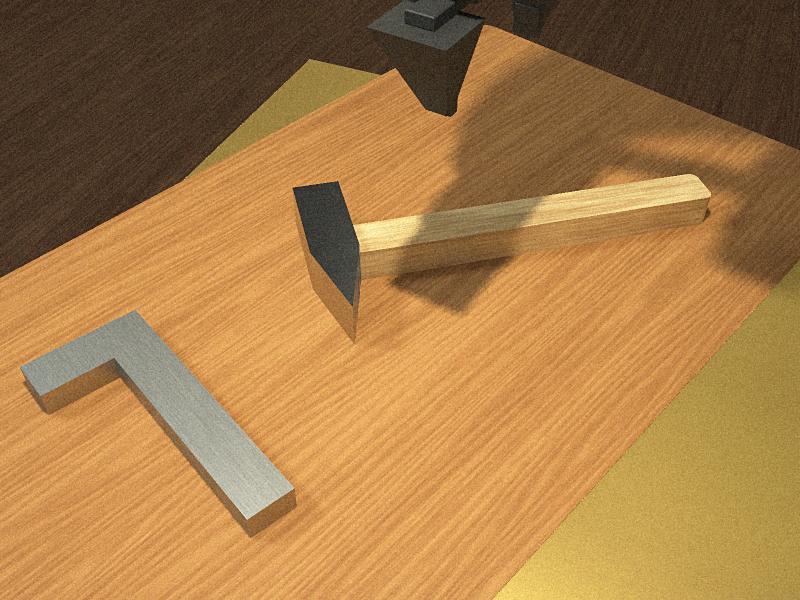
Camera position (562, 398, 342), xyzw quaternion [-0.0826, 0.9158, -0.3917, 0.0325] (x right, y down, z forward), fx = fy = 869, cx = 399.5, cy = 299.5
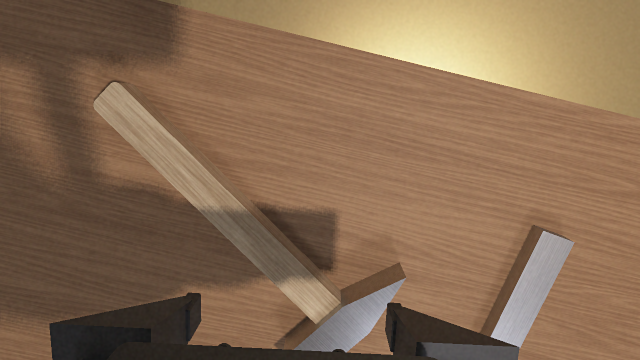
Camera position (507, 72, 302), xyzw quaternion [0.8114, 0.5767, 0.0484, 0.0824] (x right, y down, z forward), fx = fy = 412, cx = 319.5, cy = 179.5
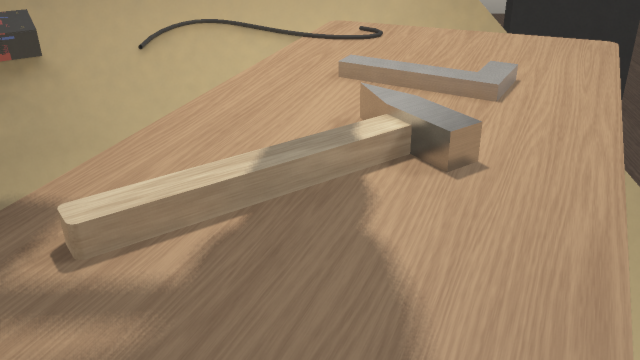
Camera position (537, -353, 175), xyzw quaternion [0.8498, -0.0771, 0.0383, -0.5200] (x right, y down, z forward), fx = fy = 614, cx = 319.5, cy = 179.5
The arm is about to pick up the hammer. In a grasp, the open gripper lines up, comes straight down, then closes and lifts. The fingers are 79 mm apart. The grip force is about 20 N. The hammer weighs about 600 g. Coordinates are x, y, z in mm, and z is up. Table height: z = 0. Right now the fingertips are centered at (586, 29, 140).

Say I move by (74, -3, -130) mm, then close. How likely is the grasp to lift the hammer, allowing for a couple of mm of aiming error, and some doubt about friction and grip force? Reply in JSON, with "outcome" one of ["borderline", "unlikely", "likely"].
{"outcome": "borderline"}
